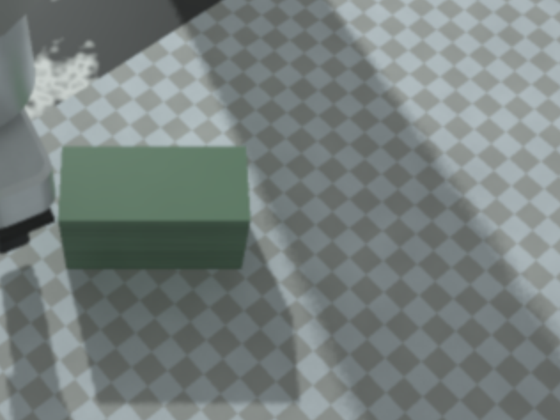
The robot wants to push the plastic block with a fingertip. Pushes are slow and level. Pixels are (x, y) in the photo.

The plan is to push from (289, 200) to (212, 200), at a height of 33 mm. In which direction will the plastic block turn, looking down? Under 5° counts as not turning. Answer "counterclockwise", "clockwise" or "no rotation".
no rotation
